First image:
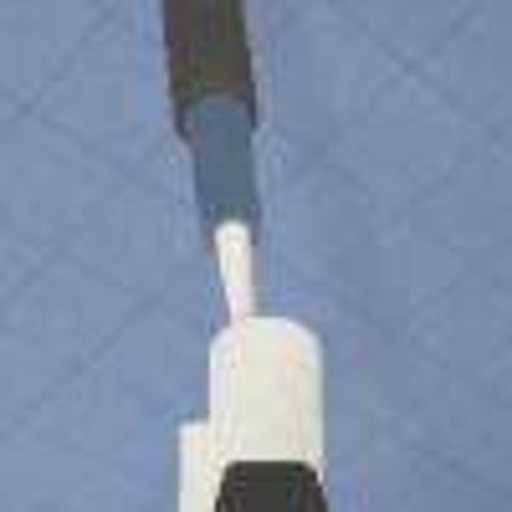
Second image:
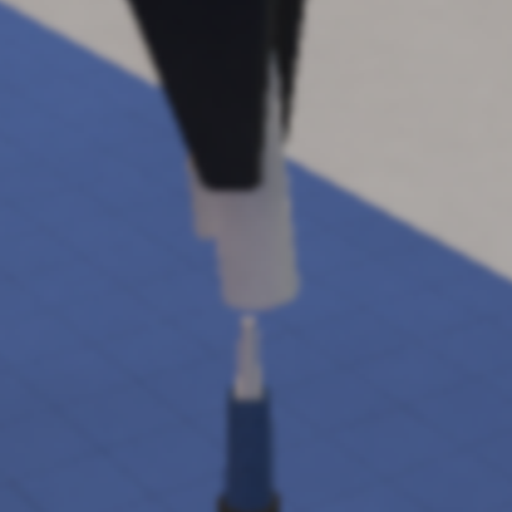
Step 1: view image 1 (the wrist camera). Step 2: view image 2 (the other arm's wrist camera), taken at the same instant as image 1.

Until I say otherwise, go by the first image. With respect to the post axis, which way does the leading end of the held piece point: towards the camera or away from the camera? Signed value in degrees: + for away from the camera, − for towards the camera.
0
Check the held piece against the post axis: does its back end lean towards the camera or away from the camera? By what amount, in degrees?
0°
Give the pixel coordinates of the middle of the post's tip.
(243, 320)
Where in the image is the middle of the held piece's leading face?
(264, 351)
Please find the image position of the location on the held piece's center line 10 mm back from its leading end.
(265, 440)
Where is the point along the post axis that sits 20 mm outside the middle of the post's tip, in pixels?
(266, 496)
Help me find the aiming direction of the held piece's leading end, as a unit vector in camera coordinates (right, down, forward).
[0.01, -0.87, 0.49]
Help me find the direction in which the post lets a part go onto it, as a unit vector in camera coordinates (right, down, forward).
[-0.09, -0.86, 0.51]
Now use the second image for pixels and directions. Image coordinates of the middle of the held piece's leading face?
(260, 294)
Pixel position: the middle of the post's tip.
(248, 320)
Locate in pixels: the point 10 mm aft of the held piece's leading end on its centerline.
(252, 223)
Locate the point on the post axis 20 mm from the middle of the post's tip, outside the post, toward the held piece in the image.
(248, 178)
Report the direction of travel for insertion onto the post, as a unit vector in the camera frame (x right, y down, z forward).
[-0.01, 0.92, 0.40]
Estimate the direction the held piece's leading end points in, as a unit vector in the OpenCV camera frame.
[0.09, 0.92, 0.39]
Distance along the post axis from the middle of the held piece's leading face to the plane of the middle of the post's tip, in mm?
4.0 mm
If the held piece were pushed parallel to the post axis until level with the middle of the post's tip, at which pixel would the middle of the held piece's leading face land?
(260, 321)
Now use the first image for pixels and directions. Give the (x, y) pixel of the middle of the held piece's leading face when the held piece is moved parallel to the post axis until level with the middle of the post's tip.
(259, 318)
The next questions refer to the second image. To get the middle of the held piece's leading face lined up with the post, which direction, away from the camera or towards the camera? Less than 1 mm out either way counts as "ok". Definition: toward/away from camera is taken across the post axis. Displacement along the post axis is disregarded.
ok
